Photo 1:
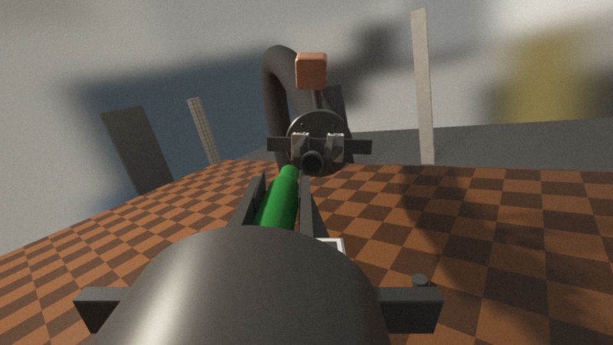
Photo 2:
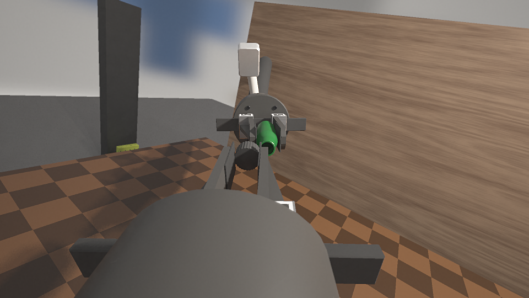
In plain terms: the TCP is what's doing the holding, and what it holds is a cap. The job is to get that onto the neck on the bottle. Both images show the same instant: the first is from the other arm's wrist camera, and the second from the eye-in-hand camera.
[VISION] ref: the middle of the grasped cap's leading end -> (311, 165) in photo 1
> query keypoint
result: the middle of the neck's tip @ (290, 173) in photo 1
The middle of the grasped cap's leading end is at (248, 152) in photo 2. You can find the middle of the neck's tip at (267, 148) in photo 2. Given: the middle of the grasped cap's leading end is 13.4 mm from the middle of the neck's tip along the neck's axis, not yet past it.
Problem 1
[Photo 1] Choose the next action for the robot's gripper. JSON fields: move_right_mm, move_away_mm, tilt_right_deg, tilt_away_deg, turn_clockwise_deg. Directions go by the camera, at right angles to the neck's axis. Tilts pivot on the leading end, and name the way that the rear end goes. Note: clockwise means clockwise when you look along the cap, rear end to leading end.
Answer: {"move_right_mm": -13.9, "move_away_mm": 3.9, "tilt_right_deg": -4, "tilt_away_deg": -10, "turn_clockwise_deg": 0}
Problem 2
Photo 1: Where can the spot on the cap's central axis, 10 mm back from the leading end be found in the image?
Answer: (312, 162)
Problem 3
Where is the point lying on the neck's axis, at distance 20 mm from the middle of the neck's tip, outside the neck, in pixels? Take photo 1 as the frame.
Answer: (293, 162)
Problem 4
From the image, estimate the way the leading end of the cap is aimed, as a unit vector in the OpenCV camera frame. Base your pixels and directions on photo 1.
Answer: [-0.10, 0.26, -0.96]
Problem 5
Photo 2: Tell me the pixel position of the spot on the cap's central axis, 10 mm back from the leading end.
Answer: (247, 158)
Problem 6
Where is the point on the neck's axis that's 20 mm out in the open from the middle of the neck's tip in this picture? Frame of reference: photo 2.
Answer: (267, 156)
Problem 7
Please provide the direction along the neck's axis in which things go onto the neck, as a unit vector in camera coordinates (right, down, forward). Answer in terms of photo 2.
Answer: [-0.01, -0.28, 0.96]
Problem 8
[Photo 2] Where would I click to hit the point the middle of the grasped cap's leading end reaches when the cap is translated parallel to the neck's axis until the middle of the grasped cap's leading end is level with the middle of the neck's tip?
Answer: (249, 147)
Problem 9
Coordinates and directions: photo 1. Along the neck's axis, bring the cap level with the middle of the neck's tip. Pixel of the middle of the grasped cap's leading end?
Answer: (310, 172)
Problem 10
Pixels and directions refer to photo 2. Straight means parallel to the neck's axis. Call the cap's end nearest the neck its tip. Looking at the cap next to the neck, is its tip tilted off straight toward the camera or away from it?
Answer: Its tip is tilted off toward the camera.
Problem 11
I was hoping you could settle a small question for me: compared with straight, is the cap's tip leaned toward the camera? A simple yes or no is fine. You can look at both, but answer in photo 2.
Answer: Yes
